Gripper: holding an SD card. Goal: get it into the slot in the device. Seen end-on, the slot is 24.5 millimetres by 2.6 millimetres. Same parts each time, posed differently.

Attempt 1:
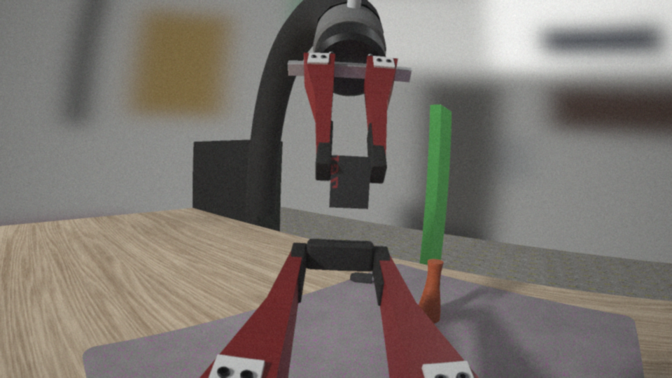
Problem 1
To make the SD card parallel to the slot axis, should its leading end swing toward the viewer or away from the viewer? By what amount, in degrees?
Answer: 0°

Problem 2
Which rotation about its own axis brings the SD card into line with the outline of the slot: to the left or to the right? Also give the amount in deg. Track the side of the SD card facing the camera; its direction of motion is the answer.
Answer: 0°

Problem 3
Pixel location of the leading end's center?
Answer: (348, 208)

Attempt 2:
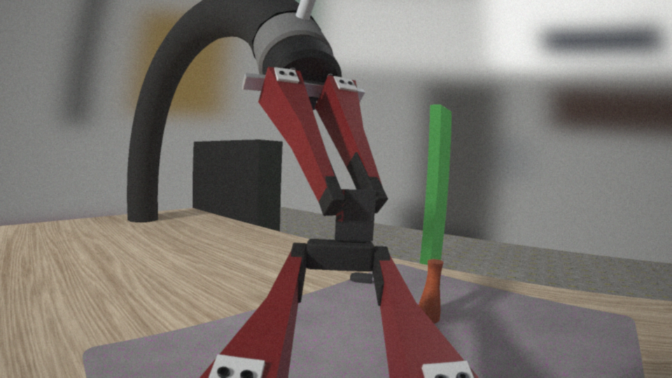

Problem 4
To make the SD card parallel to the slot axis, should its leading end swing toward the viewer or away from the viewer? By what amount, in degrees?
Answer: 0°

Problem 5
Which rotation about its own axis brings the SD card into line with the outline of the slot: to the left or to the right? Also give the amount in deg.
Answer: Left, 3°

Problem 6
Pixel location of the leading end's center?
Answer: (353, 240)
